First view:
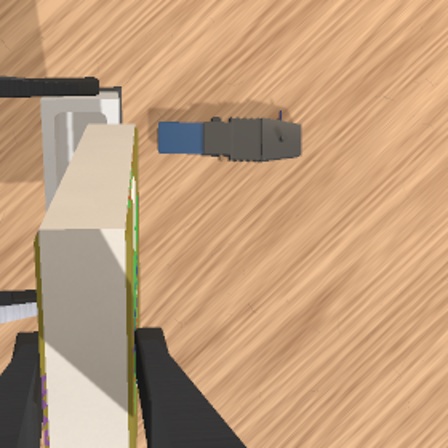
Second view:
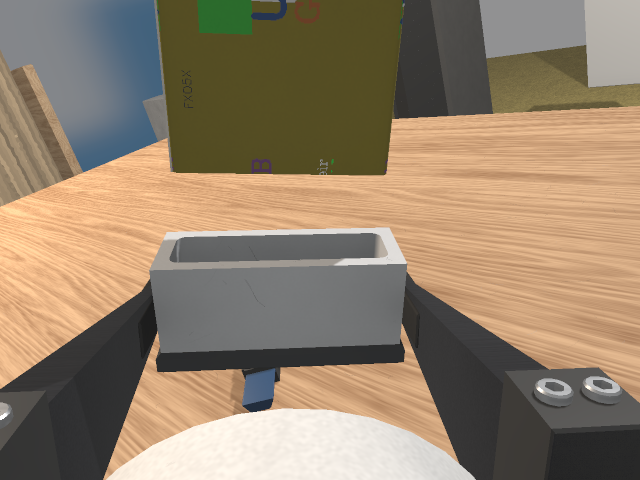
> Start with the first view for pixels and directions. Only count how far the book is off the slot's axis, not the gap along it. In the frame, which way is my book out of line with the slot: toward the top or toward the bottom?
bottom
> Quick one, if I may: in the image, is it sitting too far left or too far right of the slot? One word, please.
right
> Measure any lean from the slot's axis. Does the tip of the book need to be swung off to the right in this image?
No.
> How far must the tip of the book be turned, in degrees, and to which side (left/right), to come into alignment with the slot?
3 degrees, left
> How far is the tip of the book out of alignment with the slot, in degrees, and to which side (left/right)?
3 degrees, right
